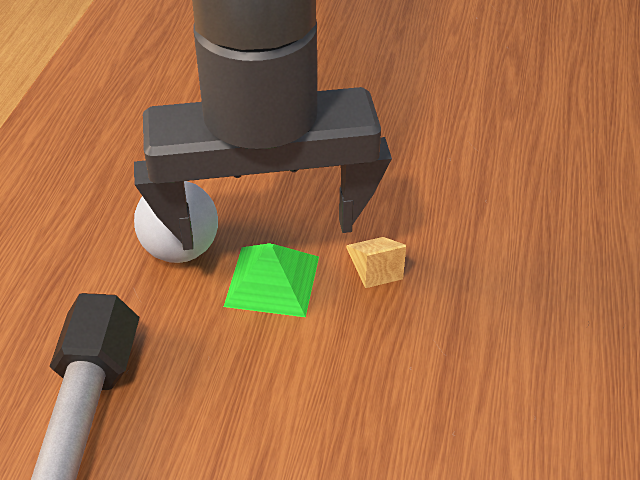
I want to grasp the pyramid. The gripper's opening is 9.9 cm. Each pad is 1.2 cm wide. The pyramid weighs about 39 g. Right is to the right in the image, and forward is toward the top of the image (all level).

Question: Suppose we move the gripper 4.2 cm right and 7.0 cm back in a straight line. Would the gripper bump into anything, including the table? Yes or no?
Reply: No
